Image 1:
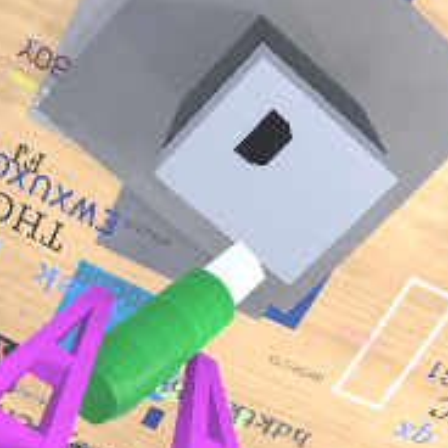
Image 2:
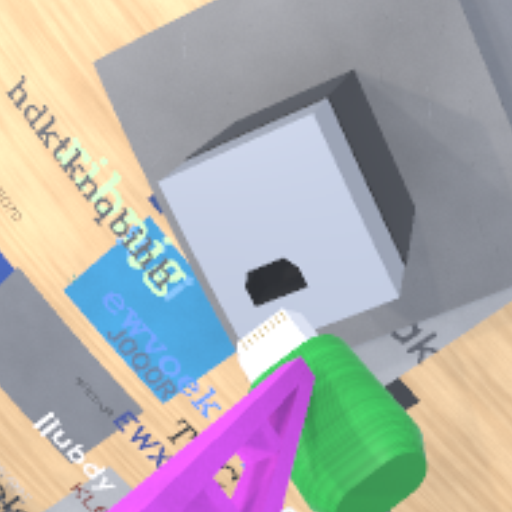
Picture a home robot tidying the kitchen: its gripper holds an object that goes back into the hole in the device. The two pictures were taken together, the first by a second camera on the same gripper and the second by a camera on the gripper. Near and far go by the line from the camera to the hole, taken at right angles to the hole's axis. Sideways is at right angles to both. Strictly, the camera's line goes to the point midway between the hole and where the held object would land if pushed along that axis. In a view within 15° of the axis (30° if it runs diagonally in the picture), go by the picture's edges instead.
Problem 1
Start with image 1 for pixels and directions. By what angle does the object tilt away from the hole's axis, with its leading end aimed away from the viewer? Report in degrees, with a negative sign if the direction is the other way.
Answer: -7

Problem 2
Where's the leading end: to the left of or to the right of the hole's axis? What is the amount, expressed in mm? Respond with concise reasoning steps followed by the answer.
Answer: Leading end at (237, 273), hole at (266, 140)
Gap along the axis ≈ 54.1 mm
Pushed straight in, it lands at (242, 185)
Its miss has a component of 22.8 px to the left
Scale that way ≈ 3.48 px/mm
Offset = 22.8 / 3.48 = 6.6 mm
So: Left, 6.6 mm

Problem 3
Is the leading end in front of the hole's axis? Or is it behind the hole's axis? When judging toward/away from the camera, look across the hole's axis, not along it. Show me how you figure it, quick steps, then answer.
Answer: Image 1: leading end at (237, 273), hole at (266, 140)
Image 2: leading end at (271, 339), hole at (273, 281)
Let g be the gap along the axis, d the offset away from image 1's camera, and s the offset to the right in image 1
s ≈ -6.5 mm
In image 1 it looks 29.2 mm out along the axis: 0.3 g + 0.95 d + 0.05 s = 29.2
In image 2 it looks 10.6 mm out along the axis: 0.43 g - 0.9 d + 0.08 s = 10.6
Solving: g = 54.7 mm, d = 13.8 mm
So: Behind
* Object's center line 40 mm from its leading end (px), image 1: (116, 373)
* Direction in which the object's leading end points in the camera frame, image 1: [0.52, -0.29, 0.80]
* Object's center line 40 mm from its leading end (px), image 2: (360, 462)
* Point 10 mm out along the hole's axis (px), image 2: (265, 295)
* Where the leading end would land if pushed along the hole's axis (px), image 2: (314, 248)
